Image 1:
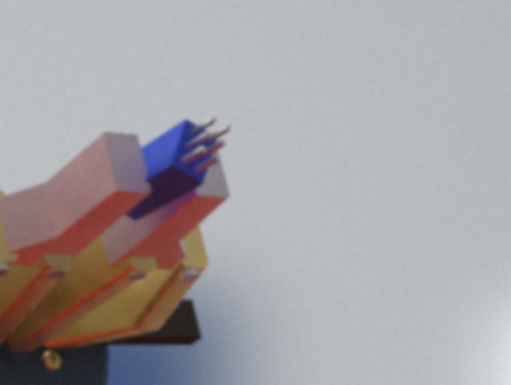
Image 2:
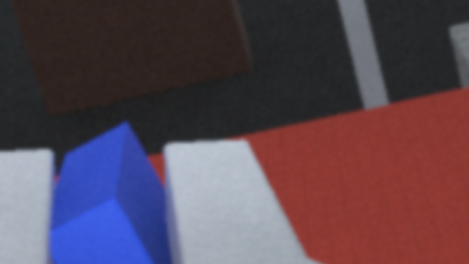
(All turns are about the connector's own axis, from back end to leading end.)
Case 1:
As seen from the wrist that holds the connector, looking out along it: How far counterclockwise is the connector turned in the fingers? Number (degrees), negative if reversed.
+27
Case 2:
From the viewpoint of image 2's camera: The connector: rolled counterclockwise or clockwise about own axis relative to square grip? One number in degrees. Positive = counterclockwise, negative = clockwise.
+27
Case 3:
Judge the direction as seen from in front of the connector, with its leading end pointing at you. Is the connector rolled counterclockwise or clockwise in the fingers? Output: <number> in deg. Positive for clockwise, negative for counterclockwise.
+27
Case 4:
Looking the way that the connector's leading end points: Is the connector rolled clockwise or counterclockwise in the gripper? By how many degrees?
Counterclockwise, 27 degrees
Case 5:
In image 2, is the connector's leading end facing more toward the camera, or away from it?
Away
